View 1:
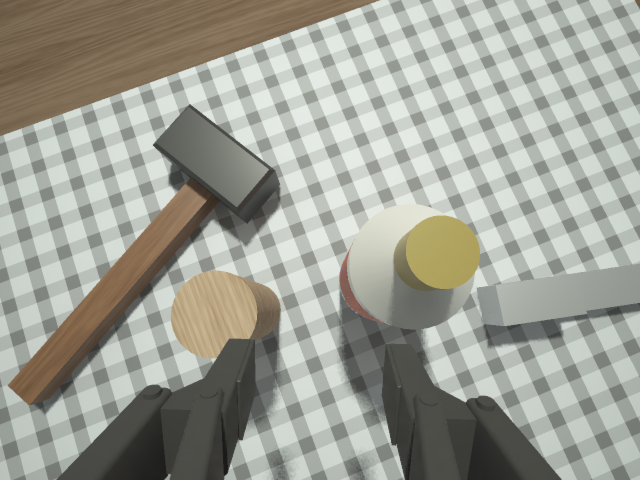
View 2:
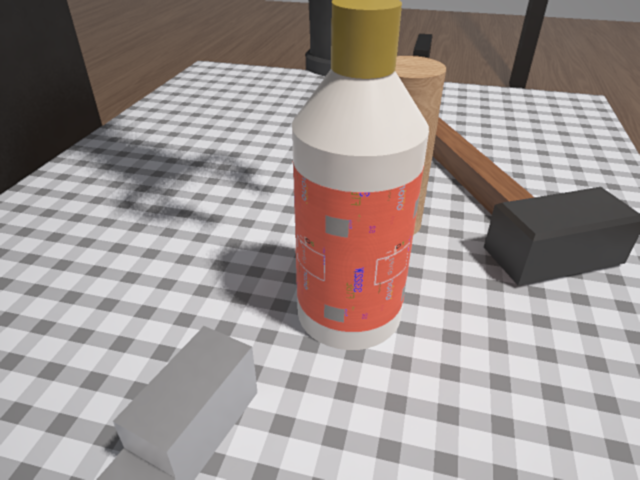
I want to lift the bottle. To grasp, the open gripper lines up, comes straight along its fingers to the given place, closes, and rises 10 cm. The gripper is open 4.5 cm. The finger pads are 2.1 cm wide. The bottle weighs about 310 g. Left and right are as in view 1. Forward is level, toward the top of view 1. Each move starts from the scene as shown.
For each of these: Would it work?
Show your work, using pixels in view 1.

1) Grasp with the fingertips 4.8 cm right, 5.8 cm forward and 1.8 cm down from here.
Open fingertips: (380, 216) and (488, 219)
Their height above the table: 15.9 cm
Way in: clear.
The fingers overlap it by 2.1 cm from their tips.
Width at the pads: 2.7 cm
Once gripped, the pads press on it head-on.
Weight: about 310 g
Center of mass: (394, 273)
The pads can hold that.
Answer: Yes

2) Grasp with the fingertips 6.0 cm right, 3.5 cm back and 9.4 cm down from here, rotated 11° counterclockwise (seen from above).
Open fingertips: (387, 413) and (465, 400)
Their height above the table: 8.3 cm
Way in: clear.
Between the pads: nothing. They close 4.1 cm to the side of it.
Answer: No

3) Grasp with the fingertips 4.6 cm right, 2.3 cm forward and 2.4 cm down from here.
Open fingertips: (376, 299) and (484, 302)
Their height above the table: 15.4 cm
Way in: clear.
The fingers overlap it by 1.1 cm from their tips.
They meet a corner or a slope.
That's too steep for friction to hold.
Answer: No

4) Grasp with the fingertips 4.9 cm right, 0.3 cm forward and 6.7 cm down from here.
Open fingertips: (371, 340) and (458, 343)
Their height above the table: 11.1 cm
Way in: clear.
The fingers overlap it by 0.5 cm from their tips.
They meet a corner or a slope.
That's too steep for friction to hold.
Answer: No

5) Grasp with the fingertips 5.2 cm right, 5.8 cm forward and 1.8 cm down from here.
Open fingertips: (389, 216) and (497, 219)
Their height above the table: 15.9 cm
Way in: clear.
The fingers overlap it by 2.1 cm from their tips.
Width at the pads: 2.7 cm
Once gripped, the pads press on it head-on.
Weight: about 310 g
Center of mass: (394, 273)
The pads can hold that.
Answer: Yes
